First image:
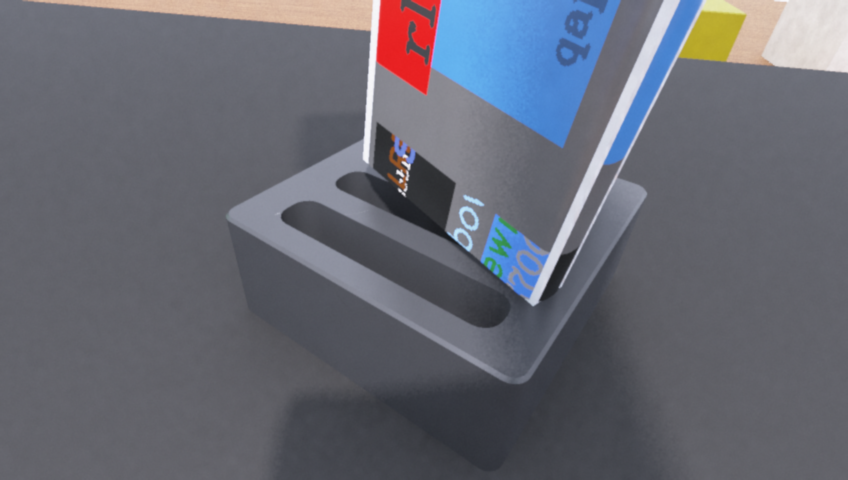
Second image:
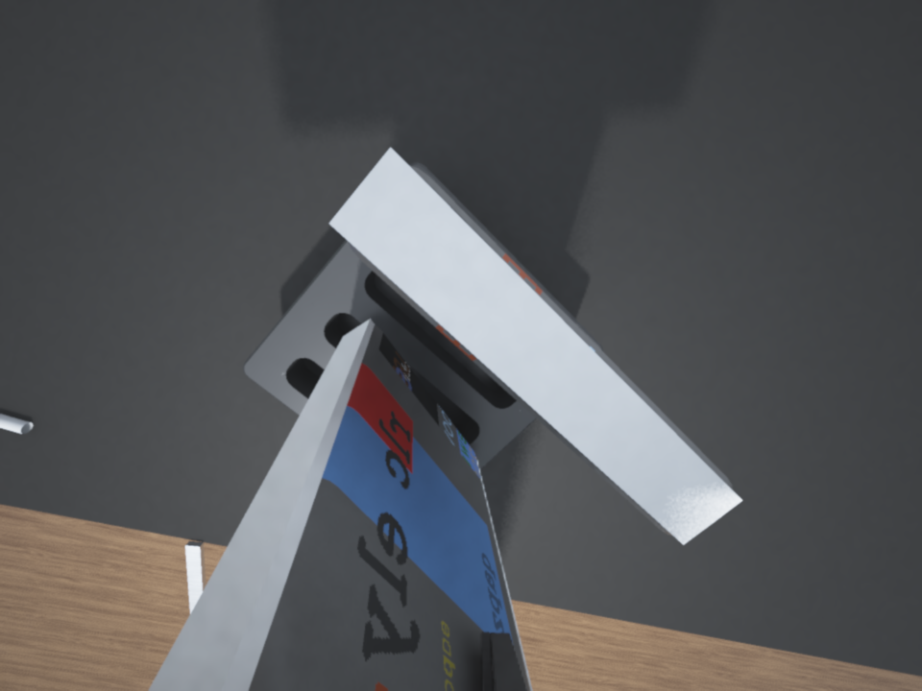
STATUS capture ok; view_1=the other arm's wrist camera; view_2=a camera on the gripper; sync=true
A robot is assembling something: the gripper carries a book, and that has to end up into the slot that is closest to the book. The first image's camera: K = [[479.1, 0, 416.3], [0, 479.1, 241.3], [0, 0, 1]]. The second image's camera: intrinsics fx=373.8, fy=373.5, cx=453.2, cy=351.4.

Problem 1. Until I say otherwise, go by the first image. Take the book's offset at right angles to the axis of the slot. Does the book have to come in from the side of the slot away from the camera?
No
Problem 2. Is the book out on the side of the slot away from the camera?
No
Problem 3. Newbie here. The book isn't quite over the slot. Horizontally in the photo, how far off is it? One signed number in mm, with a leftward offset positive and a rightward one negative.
-7 mm
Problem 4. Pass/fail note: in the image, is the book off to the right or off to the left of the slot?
Off to the right
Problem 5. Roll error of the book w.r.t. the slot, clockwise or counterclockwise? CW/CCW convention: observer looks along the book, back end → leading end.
Clockwise
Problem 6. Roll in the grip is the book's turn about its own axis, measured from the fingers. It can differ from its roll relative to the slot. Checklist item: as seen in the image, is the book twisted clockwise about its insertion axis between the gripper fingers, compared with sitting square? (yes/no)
No
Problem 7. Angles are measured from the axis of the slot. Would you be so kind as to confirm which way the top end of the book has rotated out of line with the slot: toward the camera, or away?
Toward
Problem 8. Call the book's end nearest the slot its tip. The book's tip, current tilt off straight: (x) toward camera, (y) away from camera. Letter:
y
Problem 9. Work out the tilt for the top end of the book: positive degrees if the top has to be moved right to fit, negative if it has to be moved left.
-5°
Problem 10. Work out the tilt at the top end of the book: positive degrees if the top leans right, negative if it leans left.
+5°
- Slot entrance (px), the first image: (433, 216)
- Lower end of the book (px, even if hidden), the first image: (452, 216)
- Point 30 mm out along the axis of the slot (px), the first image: (439, 138)
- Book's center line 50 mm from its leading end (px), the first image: (486, 74)
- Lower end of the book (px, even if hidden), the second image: (416, 403)
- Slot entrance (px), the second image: (405, 383)
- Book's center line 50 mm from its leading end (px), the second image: (416, 481)
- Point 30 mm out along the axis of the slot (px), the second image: (397, 413)
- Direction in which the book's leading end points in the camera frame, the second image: [-0.09, -0.37, 0.93]
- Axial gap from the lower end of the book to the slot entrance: 5 mm
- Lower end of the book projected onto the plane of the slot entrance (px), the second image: (417, 398)
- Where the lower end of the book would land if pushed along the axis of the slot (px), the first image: (451, 228)
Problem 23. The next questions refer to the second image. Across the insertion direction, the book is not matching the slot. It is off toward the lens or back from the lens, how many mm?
Back from the lens, 6 mm.
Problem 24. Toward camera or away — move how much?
6 mm toward the camera.
